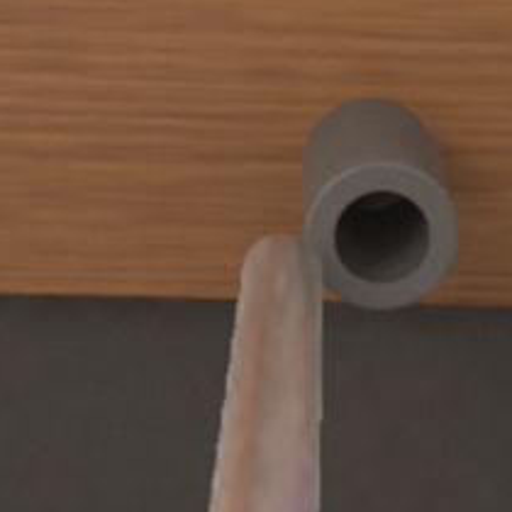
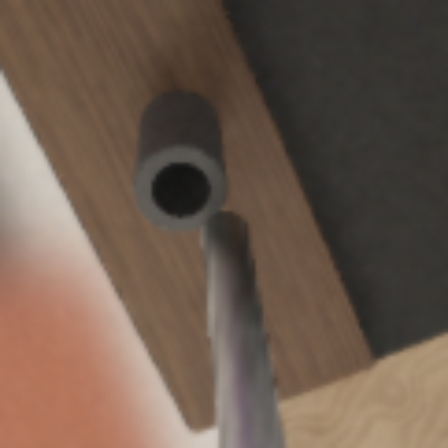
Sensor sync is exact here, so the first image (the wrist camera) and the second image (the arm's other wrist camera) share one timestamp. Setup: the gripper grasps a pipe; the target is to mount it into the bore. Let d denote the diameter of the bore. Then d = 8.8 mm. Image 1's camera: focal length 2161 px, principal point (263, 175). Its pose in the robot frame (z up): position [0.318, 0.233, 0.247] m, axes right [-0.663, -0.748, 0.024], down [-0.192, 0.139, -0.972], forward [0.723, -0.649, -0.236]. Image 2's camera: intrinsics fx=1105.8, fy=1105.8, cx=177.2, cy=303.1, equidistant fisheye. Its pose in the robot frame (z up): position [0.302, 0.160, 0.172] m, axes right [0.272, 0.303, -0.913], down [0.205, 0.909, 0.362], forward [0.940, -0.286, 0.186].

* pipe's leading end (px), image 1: (282, 271)
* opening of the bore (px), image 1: (382, 237)
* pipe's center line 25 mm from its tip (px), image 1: (275, 360)
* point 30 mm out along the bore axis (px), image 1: (398, 339)
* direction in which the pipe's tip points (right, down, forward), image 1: [0.03, -0.24, 0.97]
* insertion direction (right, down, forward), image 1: [0.01, -0.24, 0.97]
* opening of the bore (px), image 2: (180, 190)
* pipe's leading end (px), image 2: (225, 232)
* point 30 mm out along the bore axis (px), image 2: (181, 279)
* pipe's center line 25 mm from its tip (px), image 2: (235, 312)
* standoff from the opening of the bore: 0 mm
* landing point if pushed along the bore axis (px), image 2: (225, 232)
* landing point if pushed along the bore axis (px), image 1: (282, 270)
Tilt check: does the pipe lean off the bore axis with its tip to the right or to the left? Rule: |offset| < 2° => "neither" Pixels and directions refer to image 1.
neither
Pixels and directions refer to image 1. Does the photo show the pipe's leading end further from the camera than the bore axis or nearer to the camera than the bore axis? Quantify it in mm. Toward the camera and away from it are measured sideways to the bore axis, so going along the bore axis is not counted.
2 mm further
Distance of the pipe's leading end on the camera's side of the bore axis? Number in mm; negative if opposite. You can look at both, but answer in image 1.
-2
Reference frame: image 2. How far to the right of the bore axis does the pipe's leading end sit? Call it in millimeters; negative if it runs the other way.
6
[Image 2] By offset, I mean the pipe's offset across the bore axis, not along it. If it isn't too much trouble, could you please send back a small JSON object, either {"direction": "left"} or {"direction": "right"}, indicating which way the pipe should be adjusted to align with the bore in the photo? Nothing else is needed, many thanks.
{"direction": "left"}
